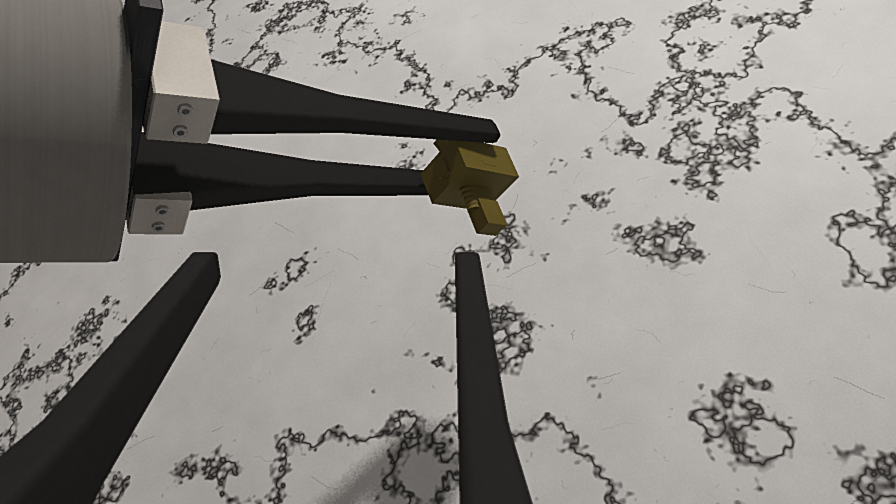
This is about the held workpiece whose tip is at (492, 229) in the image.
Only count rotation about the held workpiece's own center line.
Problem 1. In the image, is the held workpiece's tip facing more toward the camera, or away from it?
toward
